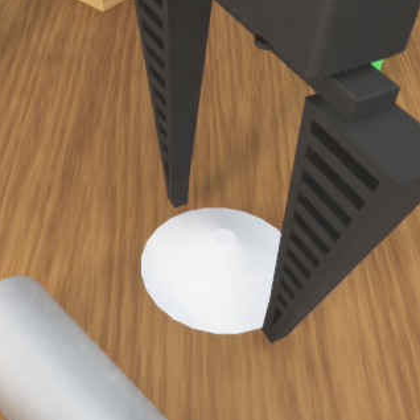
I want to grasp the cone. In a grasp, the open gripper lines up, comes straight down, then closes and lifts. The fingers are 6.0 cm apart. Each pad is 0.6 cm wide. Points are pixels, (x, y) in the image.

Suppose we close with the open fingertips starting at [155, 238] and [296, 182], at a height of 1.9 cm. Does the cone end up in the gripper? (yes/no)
no
